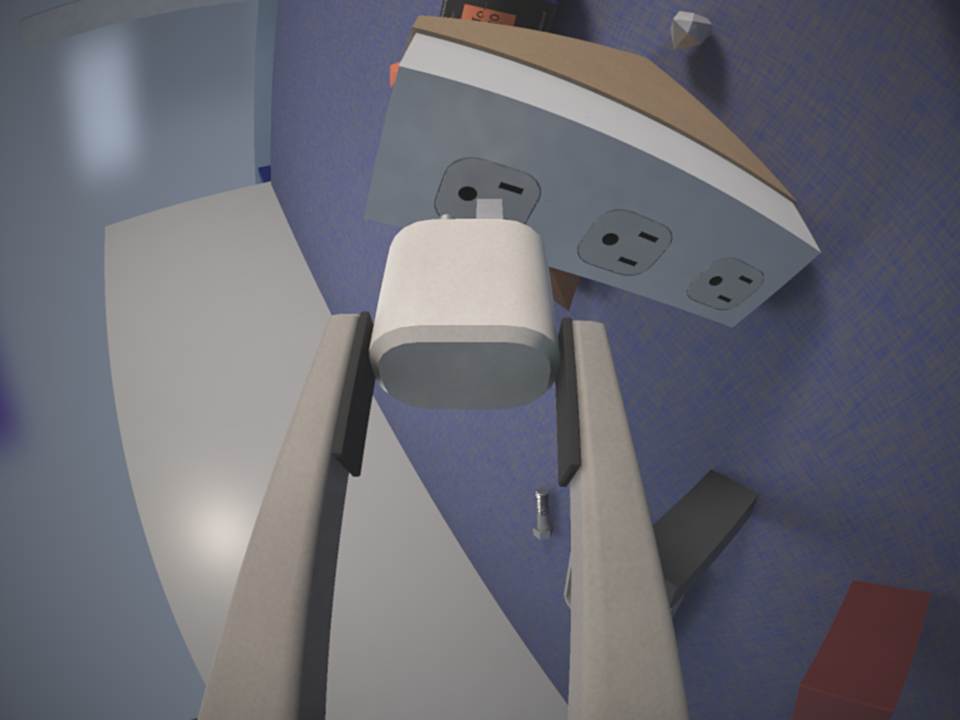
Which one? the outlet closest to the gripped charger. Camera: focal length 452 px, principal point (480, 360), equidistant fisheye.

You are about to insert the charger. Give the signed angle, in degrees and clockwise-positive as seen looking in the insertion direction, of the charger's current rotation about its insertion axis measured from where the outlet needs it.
-19°
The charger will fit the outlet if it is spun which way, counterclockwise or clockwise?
clockwise
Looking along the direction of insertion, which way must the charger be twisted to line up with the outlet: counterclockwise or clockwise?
clockwise
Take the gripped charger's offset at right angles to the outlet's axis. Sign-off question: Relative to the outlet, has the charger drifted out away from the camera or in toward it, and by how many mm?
In toward the camera, 4 mm
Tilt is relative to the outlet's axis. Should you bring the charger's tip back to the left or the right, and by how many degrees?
The right, 2°
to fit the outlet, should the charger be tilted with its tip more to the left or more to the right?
right
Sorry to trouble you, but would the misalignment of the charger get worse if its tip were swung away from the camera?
Yes
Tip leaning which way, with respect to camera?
Away from the camera.
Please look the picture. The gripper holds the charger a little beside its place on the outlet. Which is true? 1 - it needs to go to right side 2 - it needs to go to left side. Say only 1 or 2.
1
